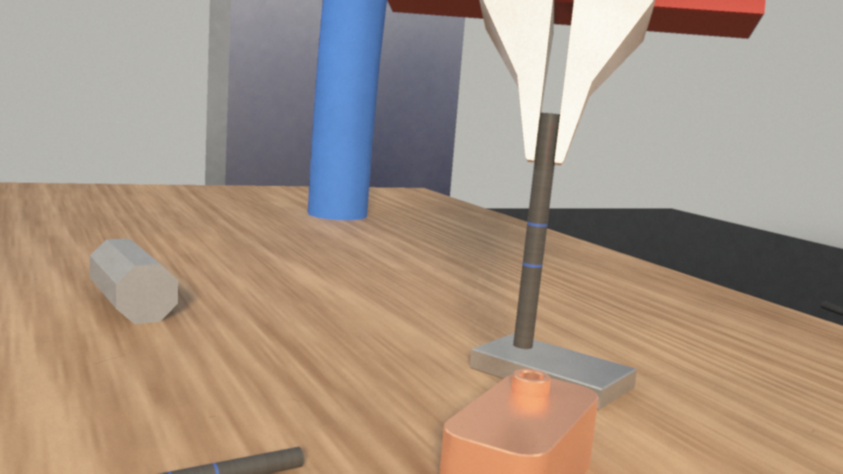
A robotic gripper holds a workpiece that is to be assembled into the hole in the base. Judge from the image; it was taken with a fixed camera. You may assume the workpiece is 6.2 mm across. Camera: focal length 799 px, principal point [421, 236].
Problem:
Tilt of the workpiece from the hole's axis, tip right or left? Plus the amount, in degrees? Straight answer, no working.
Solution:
Left, 0.7°

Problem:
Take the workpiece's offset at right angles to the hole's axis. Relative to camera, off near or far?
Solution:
Near

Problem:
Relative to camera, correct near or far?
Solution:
Far
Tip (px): [522, 345]
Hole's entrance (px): [531, 374]
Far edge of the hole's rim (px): [532, 371]
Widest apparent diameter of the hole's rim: 23 px
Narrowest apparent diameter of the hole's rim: 8 px
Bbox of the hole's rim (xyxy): [520, 370, 543, 379]
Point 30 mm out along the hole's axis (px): [541, 284]
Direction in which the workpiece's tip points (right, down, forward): [-0.09, 0.98, 0.19]
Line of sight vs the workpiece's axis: 72.2°
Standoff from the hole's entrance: 9.9 mm
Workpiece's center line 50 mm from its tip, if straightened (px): [539, 189]
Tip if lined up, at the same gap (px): [535, 345]
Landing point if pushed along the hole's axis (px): [519, 375]
